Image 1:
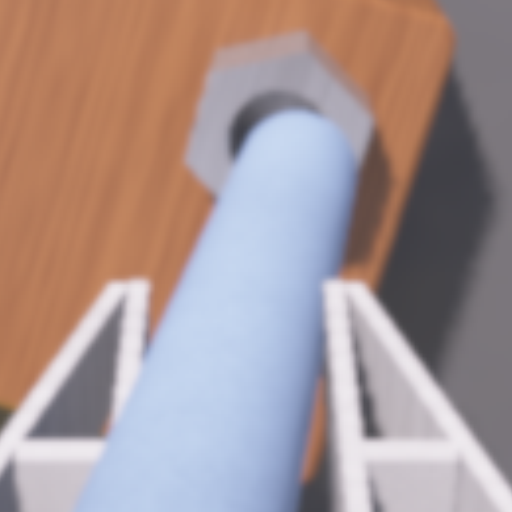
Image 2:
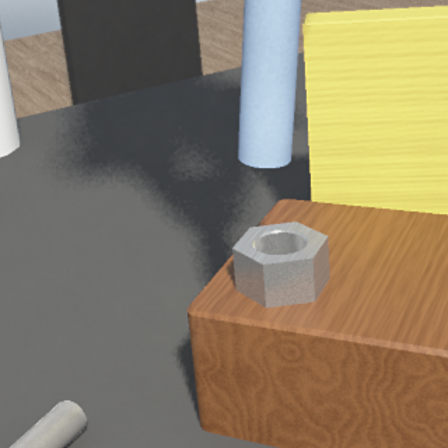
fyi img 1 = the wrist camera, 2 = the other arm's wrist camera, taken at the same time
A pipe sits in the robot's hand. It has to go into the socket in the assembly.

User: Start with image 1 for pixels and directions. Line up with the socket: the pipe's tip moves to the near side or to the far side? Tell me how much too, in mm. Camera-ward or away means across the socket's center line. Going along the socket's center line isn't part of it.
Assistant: far side, 4.8 mm
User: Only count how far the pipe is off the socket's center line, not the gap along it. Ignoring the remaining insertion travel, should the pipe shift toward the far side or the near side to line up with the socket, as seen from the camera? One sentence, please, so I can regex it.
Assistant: It should shift toward the far side.
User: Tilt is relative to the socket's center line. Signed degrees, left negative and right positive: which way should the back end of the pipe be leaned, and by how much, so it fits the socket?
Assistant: +6°
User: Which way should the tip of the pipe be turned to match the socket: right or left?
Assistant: Left
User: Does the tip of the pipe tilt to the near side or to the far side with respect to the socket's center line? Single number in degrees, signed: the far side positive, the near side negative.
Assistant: 0
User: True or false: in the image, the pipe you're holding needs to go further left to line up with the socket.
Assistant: True
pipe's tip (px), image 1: (298, 169)
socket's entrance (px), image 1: (278, 141)
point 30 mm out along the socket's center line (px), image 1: (279, 213)
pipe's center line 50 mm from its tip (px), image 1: (242, 343)
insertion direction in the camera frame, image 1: [0.03, -0.13, 0.99]
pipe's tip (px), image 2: (264, 157)
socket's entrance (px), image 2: (280, 242)
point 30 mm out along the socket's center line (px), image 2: (273, 143)
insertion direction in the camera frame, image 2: [0.10, 0.92, 0.39]
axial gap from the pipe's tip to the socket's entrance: 28.0 mm
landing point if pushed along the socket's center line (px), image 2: (271, 250)
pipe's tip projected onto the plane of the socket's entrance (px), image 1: (295, 108)
